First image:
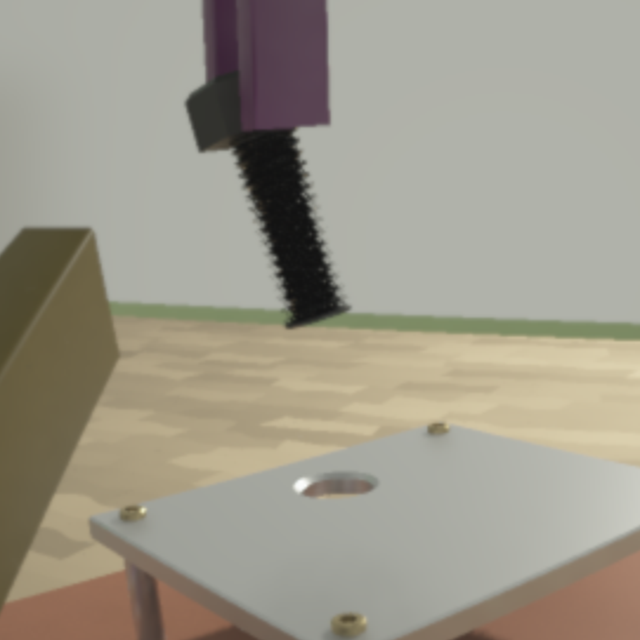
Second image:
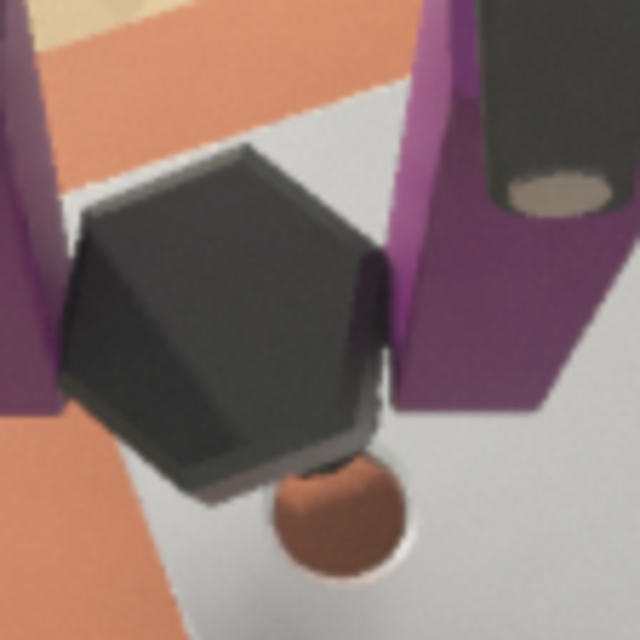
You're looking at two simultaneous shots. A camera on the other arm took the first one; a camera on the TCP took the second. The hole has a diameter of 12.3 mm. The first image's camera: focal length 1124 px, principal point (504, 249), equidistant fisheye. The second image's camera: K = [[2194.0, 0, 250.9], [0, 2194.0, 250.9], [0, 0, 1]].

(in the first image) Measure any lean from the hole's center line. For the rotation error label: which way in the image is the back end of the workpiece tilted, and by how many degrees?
Left, 13.8°

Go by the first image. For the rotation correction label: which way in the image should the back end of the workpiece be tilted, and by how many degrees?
Right, 13.8°

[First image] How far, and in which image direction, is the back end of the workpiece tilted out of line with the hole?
13.8° to the left

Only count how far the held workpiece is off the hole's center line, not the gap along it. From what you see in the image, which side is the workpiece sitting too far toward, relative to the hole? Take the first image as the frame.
The left

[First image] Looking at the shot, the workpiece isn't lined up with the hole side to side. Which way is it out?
Left

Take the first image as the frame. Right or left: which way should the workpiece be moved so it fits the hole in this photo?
right

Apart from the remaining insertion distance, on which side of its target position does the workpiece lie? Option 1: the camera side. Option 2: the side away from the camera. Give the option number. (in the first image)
2

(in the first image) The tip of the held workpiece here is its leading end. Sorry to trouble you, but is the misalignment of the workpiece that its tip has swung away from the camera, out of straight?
No

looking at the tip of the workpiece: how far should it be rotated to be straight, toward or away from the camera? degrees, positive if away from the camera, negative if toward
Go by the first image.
+6.6°

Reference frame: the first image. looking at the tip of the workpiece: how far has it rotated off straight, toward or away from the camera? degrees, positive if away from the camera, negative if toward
-6.6°
